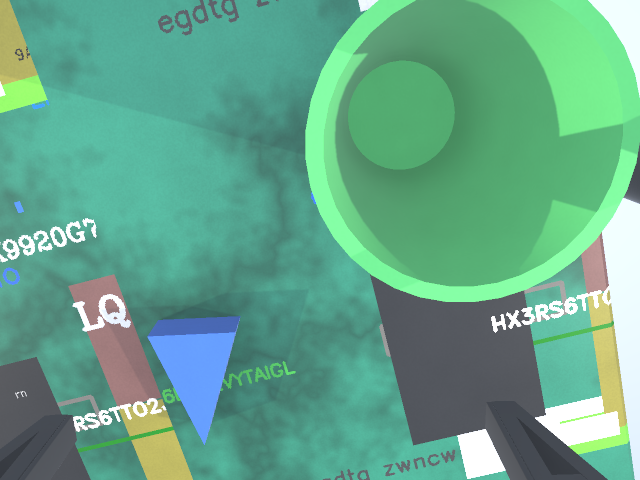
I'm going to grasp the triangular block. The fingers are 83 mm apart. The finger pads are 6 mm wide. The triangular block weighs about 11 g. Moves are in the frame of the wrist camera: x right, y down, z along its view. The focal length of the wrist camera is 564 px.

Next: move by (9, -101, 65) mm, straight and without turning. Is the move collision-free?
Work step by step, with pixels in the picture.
Path of the gripper's tip: (279, 420) to (323, 37)
Height above the table: 112 mm to 23 mm
After 28 mm, a finger hits the cup at (491, 296).
Answer: No.
